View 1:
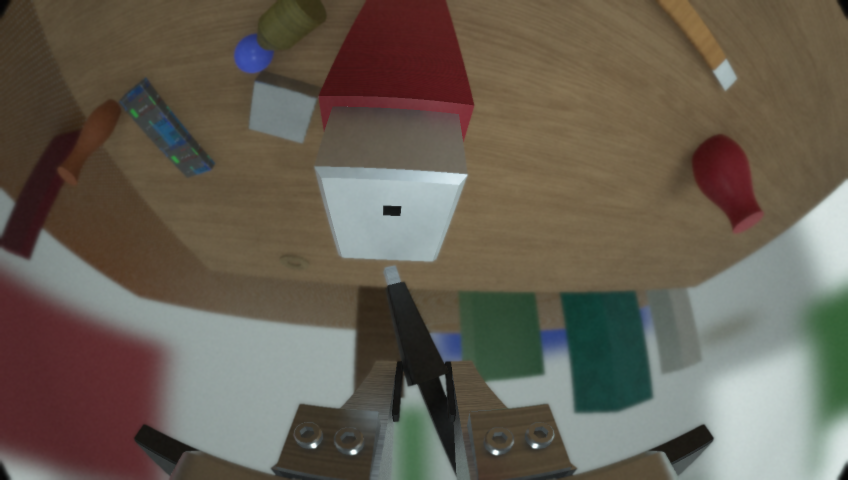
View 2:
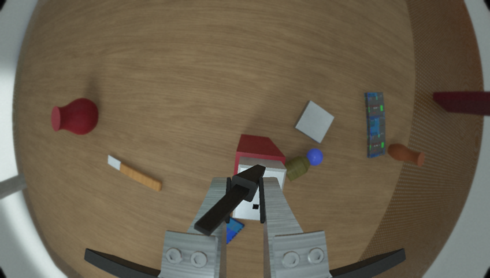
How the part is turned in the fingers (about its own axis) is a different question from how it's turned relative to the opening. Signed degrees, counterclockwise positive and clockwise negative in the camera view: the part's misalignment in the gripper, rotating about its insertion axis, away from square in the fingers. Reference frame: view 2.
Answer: -14.1°
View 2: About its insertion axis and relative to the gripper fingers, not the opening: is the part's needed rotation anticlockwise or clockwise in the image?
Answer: anticlockwise
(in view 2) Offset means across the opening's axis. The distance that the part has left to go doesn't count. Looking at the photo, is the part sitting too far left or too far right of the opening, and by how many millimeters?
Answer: Too far right, 8 mm
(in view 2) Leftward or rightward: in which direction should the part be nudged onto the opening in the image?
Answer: Leftward
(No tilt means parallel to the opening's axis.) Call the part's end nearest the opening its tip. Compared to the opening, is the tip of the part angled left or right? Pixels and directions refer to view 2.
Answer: Right.
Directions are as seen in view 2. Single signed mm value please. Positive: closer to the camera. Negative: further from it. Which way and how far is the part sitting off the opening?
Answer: 29
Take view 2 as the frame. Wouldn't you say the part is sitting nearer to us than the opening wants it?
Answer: Yes
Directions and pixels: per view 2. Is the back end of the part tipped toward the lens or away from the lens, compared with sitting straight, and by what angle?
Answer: Toward the lens, 5.1°
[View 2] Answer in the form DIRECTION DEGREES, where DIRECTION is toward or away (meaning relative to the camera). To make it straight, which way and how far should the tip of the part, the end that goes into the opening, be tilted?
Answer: toward 5.1
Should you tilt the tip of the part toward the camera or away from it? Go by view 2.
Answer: toward
